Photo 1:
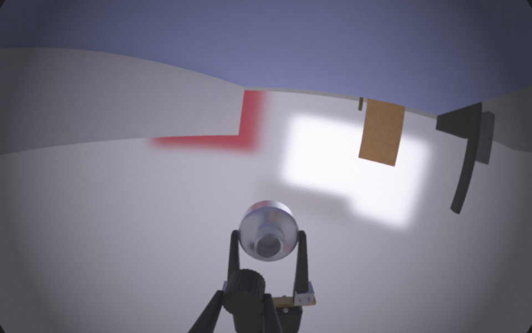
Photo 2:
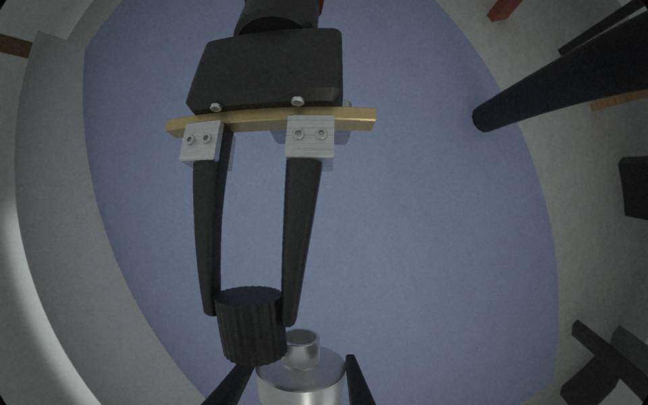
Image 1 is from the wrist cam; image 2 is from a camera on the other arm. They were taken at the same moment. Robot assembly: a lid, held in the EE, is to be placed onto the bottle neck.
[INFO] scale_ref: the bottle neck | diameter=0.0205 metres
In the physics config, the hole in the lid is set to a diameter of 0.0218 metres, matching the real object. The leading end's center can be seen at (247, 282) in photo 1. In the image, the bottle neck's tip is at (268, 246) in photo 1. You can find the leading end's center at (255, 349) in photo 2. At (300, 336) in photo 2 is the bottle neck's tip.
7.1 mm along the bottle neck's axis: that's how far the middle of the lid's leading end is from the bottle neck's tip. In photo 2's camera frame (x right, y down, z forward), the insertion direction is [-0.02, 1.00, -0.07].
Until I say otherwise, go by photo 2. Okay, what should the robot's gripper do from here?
Swing the lid's rear end 4 deg right, pivoting on its leading end. Shift the lid 21 mm right and 24 mm away from the camera. Then guide it straight on.
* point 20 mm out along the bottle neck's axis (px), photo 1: (269, 261)
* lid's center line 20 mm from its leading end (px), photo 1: (242, 300)
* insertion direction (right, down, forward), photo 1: [0.00, -0.06, 1.00]
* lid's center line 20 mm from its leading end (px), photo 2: (249, 305)
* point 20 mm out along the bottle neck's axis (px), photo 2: (300, 301)
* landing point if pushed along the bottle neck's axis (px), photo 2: (256, 362)
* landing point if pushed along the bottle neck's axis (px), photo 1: (248, 277)
